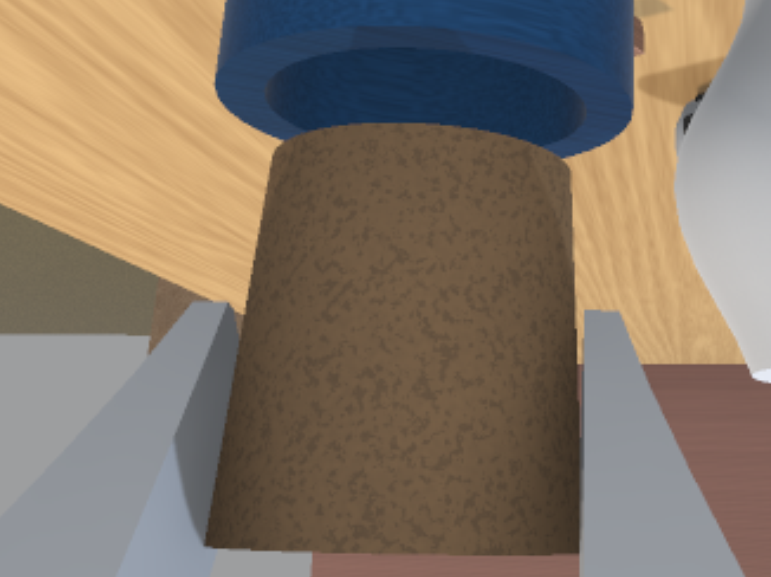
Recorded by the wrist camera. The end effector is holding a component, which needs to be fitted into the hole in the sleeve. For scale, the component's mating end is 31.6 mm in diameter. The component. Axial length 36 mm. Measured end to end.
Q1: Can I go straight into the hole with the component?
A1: Yes. It's lined up and straight, so guide it straight in.
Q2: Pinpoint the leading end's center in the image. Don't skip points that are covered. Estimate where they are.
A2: (423, 171)
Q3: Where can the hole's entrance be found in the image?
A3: (428, 109)
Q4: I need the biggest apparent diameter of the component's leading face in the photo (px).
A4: 298 px
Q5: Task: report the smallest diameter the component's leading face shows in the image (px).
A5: 85 px
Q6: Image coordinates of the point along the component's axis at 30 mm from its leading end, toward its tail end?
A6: (402, 484)
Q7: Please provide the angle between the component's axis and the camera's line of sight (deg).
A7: 74 degrees
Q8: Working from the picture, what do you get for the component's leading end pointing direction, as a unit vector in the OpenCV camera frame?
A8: [0.02, -0.94, 0.33]
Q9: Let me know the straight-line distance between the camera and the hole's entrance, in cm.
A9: 11.9 cm
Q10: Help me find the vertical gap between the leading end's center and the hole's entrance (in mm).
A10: 7 mm
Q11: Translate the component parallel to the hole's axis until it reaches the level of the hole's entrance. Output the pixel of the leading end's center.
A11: (428, 108)
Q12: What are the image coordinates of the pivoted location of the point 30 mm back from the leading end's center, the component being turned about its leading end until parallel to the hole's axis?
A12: (402, 484)
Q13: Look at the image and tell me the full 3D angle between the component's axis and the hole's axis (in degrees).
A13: 0 degrees
